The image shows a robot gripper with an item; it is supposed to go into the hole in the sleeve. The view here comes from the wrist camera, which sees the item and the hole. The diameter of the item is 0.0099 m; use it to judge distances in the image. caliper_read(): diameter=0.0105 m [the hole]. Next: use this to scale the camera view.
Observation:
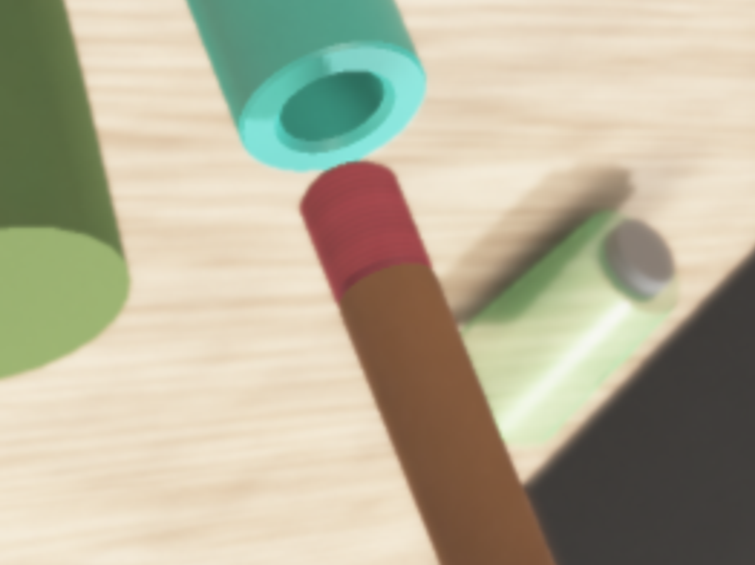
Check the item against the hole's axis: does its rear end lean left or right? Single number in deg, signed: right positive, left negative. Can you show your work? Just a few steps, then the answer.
Leading end at (344, 186)
30 mm back along its center line: (458, 470)
If it were straight, that would be at (458, 470)
The difference has a component of 0.0 px right
At about 10.89 px/mm, that's 0.0 / 10.89 = 0.0 mm
Its rear end leans asin(0.0 / 30) = 0° that way
Answer: 0
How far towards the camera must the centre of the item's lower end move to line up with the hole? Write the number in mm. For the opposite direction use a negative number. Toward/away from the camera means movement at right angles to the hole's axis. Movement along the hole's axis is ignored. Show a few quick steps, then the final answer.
Leading end at (344, 186), hole at (335, 113)
Gap along the axis ≈ 7.3 mm
Pushed straight in, it lands at (317, 119)
Its miss has a component of 0.8 px closer to the camera
Scale that way ≈ 6.1 px/mm
Offset = 0.8 / 6.1 = 0.1 mm
Answer: -0.1
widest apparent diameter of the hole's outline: 110 px
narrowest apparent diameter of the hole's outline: 64 px
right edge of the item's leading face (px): (383, 170)
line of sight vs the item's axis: 60°
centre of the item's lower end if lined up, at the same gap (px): (362, 179)
